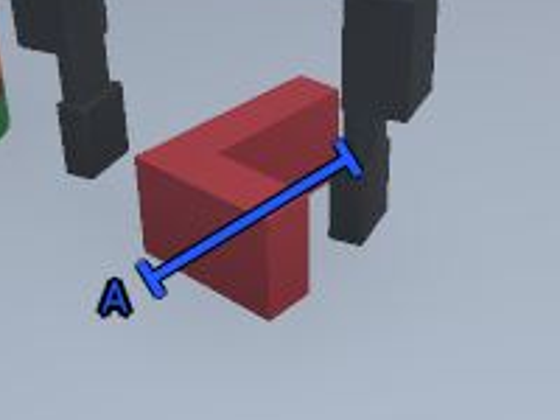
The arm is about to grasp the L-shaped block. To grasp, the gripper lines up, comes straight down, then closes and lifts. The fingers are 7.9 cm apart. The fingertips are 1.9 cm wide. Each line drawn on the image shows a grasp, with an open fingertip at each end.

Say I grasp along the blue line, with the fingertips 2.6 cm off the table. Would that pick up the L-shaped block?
Yes
